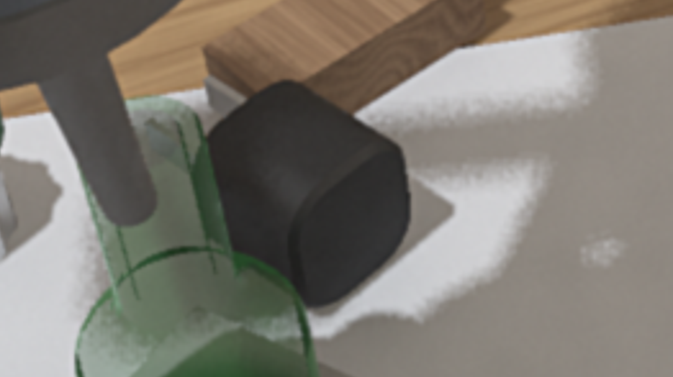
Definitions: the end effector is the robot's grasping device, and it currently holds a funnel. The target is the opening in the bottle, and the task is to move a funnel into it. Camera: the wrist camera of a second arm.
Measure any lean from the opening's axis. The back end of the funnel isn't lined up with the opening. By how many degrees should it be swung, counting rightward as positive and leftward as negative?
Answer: +4°

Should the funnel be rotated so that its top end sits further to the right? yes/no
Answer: yes

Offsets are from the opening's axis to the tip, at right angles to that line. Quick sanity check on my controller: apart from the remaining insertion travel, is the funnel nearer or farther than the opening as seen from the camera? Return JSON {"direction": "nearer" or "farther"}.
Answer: {"direction": "nearer"}

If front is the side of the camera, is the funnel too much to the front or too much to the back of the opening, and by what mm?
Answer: Too much to the front, 13.3 mm.
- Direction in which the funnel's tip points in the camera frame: [0.01, 0.53, 0.85]
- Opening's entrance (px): (138, 139)

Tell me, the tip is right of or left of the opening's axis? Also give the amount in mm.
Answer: Left, 3.0 mm

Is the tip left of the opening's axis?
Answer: Yes
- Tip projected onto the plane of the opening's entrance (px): (134, 218)

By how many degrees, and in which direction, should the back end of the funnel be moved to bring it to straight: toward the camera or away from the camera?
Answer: 15°, away from the camera
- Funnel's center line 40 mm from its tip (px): (54, 27)
